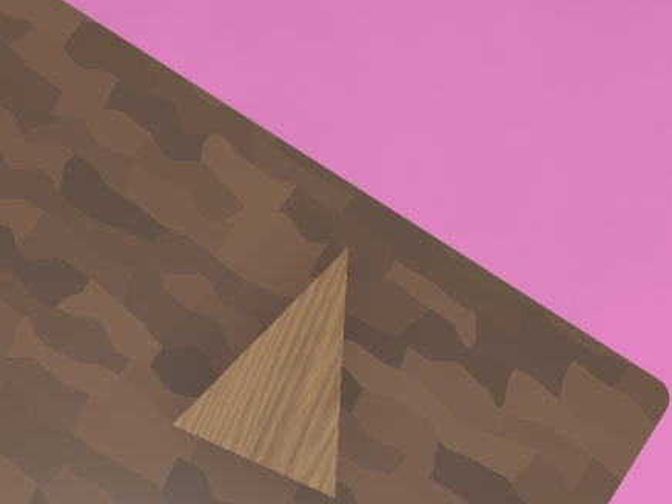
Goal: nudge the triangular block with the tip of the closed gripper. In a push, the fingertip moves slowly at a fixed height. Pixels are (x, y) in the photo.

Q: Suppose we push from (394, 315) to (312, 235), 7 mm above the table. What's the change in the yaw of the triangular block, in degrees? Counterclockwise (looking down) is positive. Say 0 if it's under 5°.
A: 20
